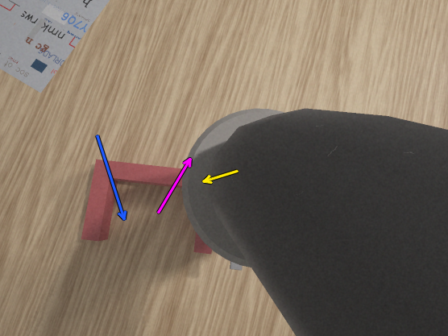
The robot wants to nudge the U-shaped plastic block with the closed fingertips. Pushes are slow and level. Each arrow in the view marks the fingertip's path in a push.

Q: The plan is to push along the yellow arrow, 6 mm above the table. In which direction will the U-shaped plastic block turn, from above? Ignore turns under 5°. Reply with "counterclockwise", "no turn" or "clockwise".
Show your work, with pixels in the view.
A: The push goes from (237, 171) to (204, 181).
In the view, it goes mostly left.
The center of mass is at (156, 194).
The push's line passes through the center of mass.
Pushing left, through the center of mass, slides it with almost no turn.
Answer: no turn
